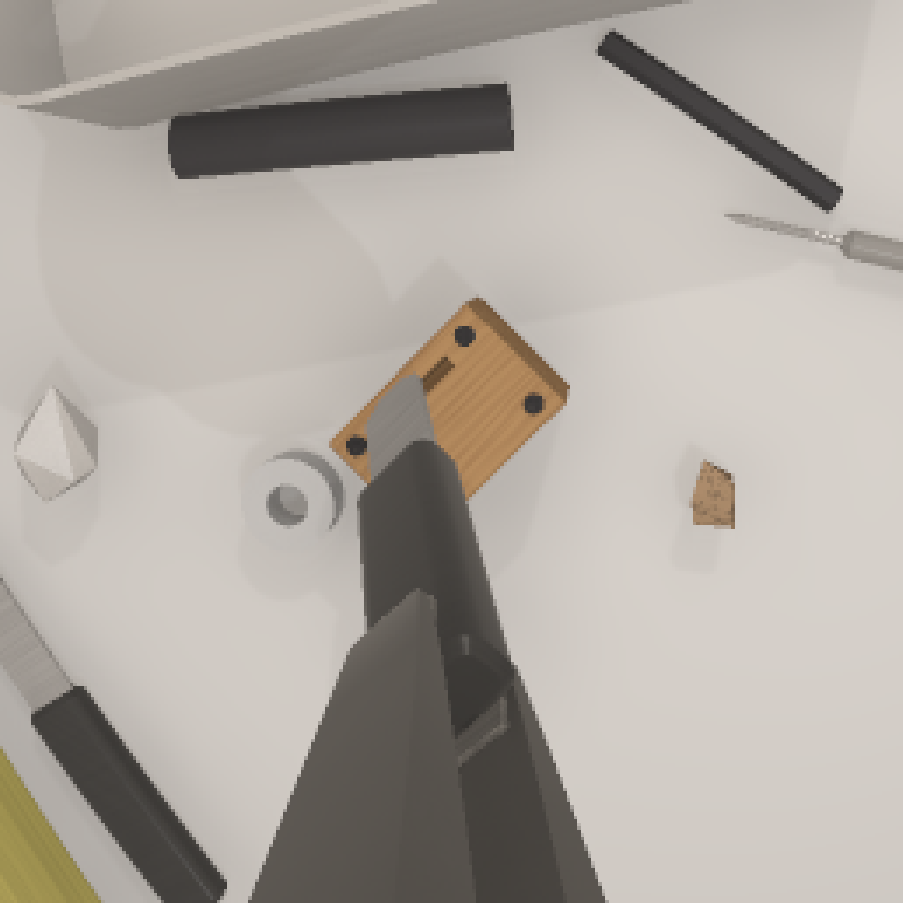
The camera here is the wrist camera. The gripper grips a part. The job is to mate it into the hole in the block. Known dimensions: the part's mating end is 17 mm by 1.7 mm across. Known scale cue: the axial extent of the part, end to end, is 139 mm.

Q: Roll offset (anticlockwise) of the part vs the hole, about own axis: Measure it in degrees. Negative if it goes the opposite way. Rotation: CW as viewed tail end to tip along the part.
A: 0.0
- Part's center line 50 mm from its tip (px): [404, 466]

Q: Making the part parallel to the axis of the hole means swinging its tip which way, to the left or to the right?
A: Right

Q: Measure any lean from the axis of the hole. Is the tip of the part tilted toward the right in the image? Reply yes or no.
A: no
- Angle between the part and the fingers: 6.8°
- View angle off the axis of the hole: 10.7°
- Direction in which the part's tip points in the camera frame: [-0.08, -0.24, 0.97]

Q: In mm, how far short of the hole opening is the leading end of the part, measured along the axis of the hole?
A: Hard to tell from nearly end-on: about 0 to 17 mm. A side view would help.
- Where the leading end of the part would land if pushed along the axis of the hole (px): [396, 387]
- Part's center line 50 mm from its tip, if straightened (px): [349, 420]
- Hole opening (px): [424, 387]

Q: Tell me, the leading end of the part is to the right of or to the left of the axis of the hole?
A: Left

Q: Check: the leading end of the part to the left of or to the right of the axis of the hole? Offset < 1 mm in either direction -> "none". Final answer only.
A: Left

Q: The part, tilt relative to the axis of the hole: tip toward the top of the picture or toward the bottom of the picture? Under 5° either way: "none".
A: Up

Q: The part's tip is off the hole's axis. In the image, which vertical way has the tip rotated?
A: Up
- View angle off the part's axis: 18.1°
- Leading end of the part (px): [391, 390]
